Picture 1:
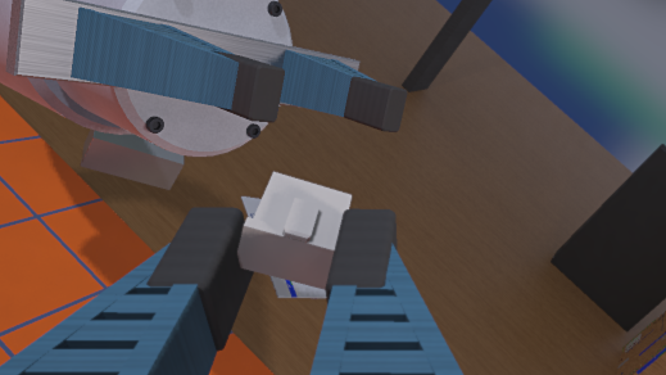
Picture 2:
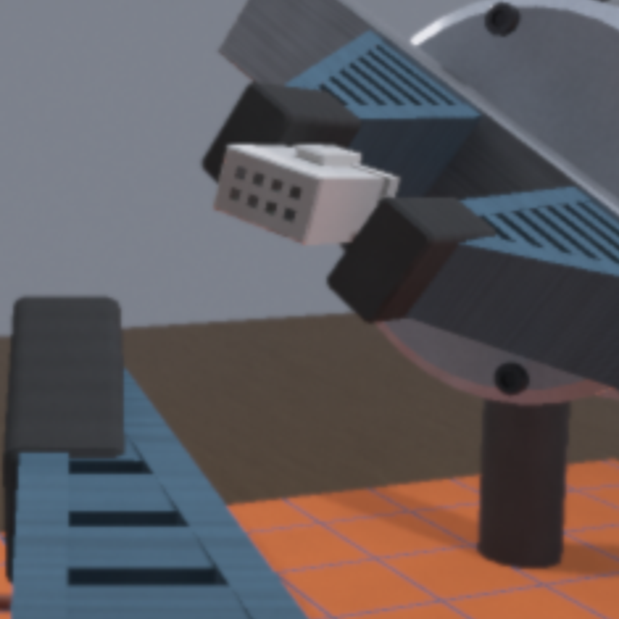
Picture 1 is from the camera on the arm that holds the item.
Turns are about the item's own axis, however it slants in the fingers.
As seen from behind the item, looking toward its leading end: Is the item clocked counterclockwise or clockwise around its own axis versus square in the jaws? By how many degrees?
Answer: 20° clockwise
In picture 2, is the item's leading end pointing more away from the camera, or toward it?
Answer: Toward
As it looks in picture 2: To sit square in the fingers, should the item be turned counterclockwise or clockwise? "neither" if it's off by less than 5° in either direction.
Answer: Clockwise
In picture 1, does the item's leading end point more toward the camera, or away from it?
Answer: Away
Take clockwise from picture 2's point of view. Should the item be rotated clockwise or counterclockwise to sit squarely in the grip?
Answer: Clockwise
